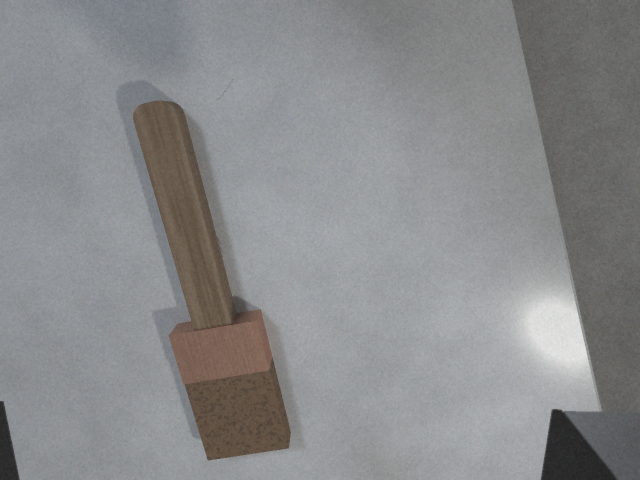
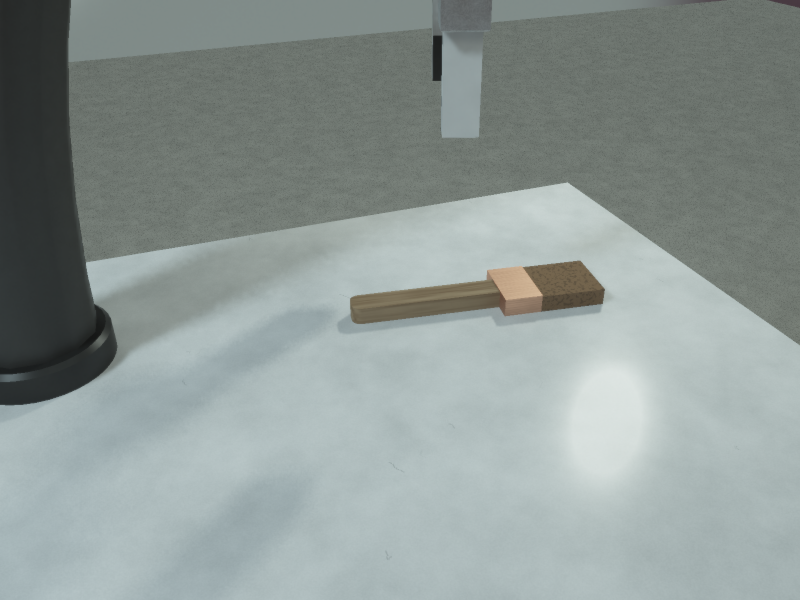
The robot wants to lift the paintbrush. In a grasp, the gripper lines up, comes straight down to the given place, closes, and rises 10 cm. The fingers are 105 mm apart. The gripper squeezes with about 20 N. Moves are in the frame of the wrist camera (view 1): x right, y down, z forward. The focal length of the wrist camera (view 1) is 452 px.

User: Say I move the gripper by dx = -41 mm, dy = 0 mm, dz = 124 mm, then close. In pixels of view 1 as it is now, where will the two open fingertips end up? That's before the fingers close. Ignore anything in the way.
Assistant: (105, 327) and (325, 330)

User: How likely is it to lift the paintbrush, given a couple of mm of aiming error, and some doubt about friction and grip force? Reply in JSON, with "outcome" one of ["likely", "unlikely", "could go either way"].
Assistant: {"outcome": "likely"}

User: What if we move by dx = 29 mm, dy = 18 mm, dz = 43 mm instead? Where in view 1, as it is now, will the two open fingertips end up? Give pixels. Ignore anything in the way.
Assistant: (212, 440) and (572, 446)

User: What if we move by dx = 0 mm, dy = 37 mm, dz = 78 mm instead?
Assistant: (156, 448) and (438, 453)

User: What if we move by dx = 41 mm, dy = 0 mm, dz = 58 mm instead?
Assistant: (257, 365) and (579, 369)

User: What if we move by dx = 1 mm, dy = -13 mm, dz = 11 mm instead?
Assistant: (53, 367) and (525, 373)
